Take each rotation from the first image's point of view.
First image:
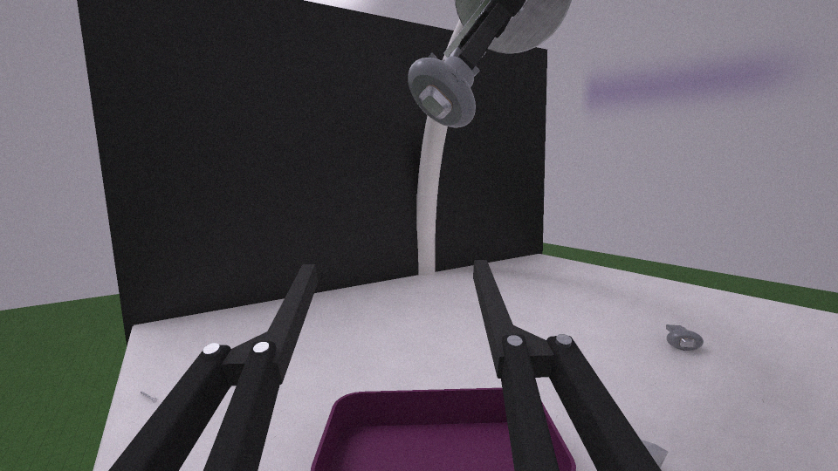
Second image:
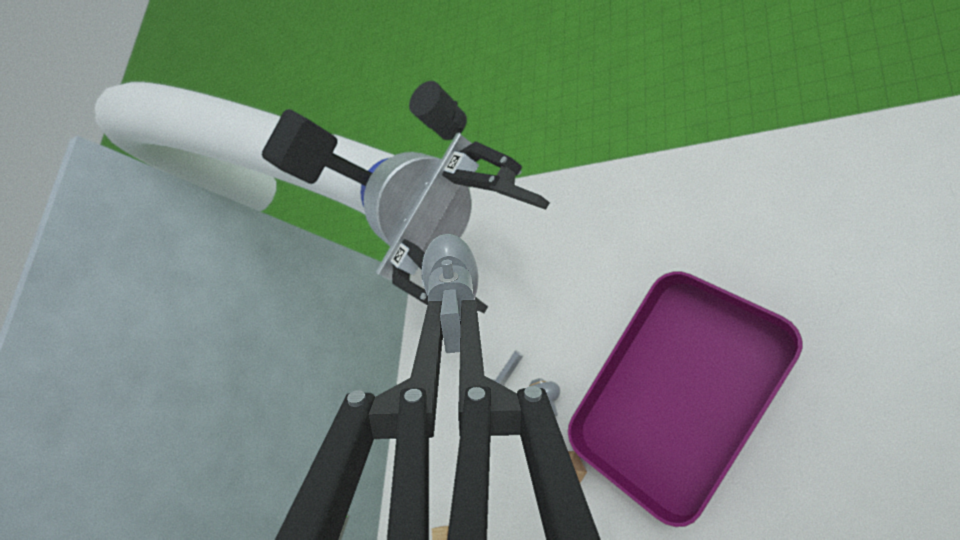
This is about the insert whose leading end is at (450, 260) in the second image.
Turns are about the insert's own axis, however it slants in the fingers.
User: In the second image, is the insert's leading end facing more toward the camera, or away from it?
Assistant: away
